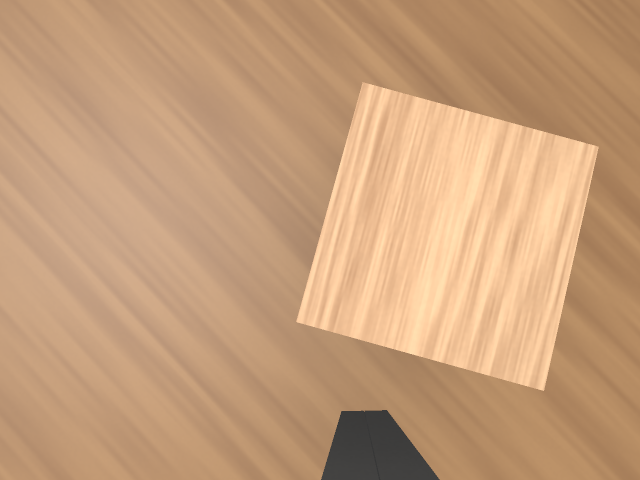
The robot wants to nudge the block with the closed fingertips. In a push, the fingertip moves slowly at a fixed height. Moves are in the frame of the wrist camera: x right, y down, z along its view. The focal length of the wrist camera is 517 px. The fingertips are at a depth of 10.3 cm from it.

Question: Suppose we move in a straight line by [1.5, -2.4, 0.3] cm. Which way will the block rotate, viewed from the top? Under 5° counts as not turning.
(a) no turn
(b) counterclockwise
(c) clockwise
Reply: b

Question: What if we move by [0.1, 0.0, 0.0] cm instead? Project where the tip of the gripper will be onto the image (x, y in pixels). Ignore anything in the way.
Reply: [366, 439]
